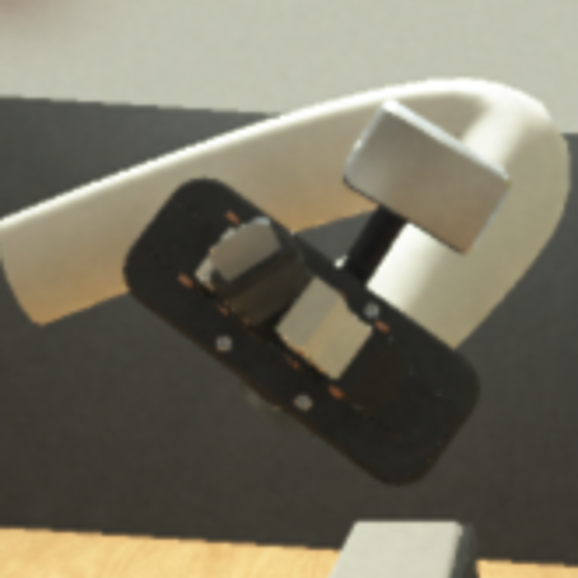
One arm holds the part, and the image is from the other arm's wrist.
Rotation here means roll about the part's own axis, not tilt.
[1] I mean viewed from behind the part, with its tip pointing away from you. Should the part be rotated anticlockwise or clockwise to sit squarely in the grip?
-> clockwise

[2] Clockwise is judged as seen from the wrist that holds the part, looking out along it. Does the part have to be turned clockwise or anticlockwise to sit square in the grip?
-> clockwise
